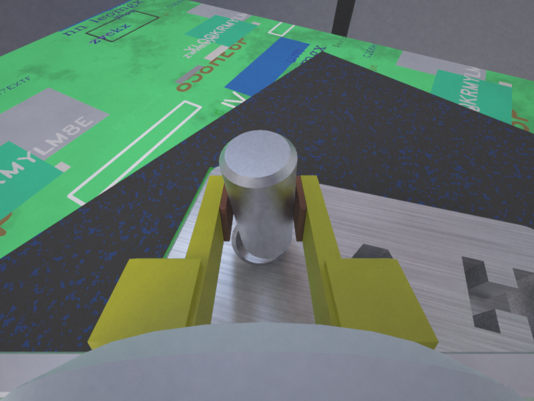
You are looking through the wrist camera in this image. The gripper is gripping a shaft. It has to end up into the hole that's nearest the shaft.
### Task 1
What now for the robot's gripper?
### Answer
Swing the shaft's tail end 4° right, pivoting on its leading end. Move the shaft 2.7 mm left and 2.5 mm farther from the camera. Then guide it straight in.

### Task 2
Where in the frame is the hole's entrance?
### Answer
[260, 237]

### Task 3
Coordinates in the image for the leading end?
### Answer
[266, 236]

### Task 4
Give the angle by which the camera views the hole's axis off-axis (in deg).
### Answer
26°

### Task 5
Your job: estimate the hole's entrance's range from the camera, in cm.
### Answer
11.1 cm

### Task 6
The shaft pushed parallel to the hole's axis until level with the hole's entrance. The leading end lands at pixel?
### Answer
[266, 243]
